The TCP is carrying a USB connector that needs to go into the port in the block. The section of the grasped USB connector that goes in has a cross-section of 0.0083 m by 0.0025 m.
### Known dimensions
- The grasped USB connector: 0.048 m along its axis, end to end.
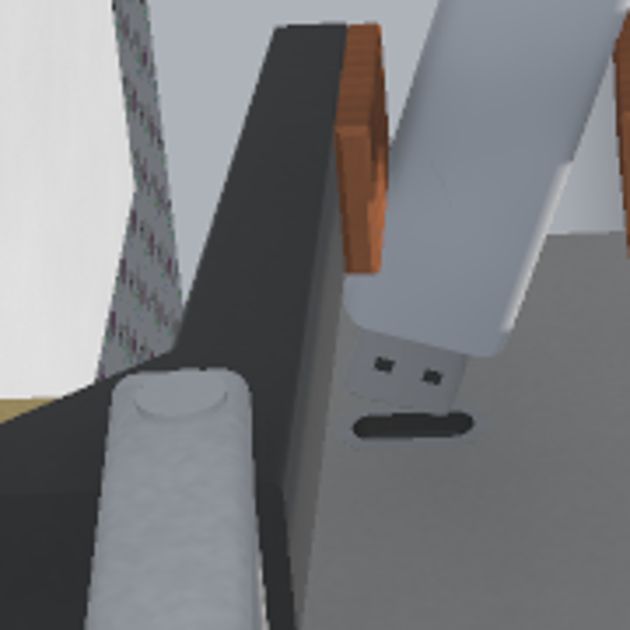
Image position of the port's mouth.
(413, 425)

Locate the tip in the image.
(396, 397)

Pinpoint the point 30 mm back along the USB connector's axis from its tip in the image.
(517, 49)

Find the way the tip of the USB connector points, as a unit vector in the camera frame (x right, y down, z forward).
[-0.29, 0.87, 0.39]

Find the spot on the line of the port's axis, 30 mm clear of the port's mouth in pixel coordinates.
(387, 65)

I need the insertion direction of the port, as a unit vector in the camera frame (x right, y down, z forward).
[0.05, 0.91, 0.41]

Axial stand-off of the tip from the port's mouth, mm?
3 mm

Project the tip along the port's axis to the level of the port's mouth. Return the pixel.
(398, 426)

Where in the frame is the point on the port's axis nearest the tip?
(411, 396)

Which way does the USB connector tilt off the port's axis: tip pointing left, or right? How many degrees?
Left, 20 degrees

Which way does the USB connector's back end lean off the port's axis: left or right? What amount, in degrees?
Right, 20 degrees

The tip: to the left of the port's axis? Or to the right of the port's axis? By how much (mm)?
Left, 1 mm

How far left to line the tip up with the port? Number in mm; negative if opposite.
-1

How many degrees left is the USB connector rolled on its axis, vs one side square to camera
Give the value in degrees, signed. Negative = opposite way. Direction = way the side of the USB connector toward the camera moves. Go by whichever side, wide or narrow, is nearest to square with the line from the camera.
-10
